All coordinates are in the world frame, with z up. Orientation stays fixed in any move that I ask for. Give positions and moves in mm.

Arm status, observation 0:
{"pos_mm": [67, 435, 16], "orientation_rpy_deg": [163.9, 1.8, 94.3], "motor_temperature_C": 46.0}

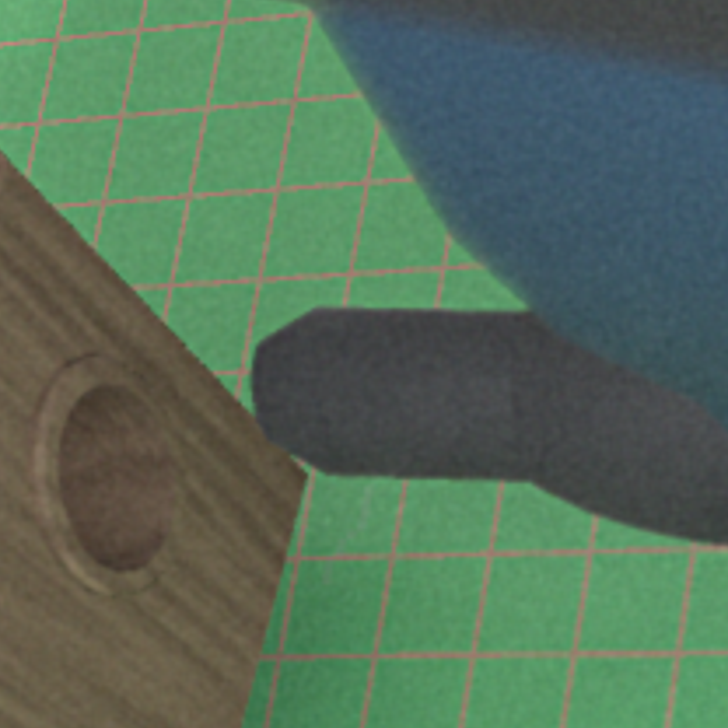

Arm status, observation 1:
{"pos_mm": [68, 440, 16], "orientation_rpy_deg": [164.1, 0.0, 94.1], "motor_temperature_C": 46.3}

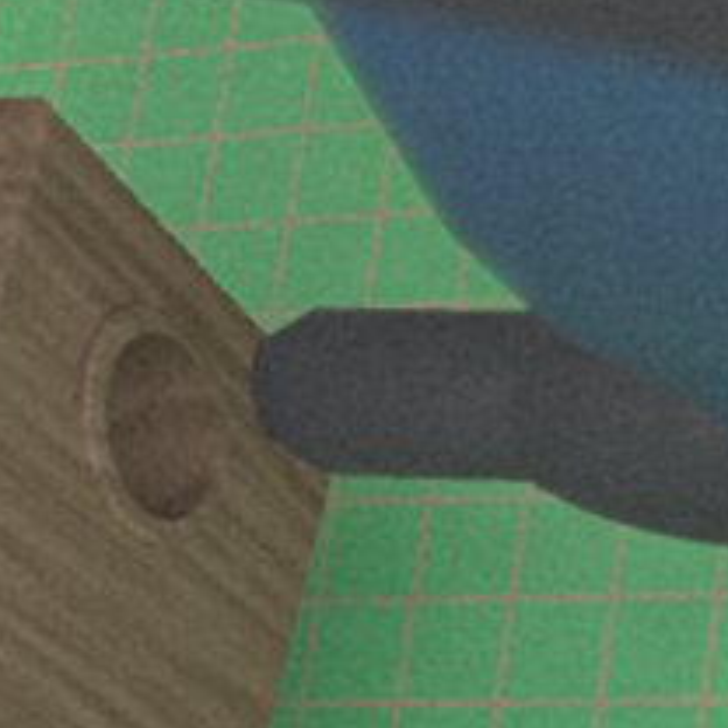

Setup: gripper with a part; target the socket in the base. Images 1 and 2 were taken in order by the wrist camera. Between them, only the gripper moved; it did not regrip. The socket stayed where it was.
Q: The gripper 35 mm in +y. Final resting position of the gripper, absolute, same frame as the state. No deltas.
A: [68, 475, 16]
